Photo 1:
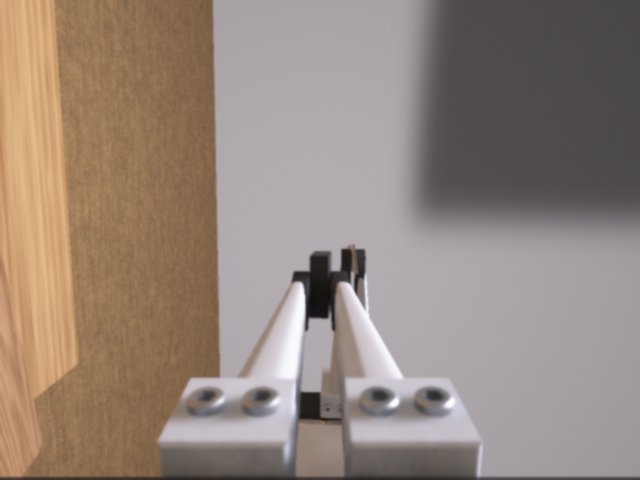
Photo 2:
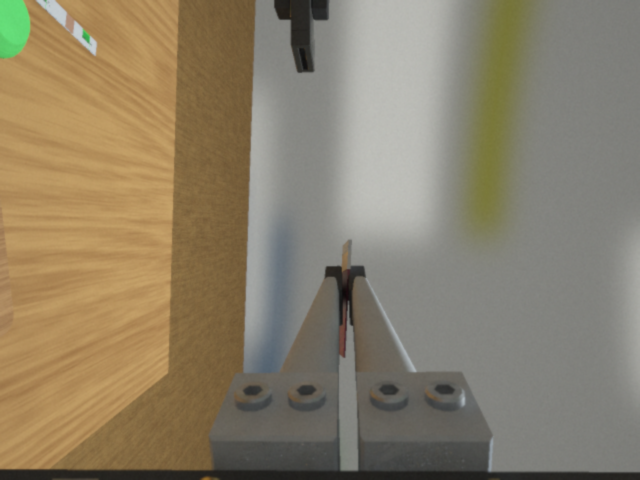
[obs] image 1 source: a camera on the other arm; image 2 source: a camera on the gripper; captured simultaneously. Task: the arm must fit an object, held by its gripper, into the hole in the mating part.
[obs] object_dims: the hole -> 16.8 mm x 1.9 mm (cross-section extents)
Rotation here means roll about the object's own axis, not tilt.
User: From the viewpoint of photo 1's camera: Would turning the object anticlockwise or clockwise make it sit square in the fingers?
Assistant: Clockwise

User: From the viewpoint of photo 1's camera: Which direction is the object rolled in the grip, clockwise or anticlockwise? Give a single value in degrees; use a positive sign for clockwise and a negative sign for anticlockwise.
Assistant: -7
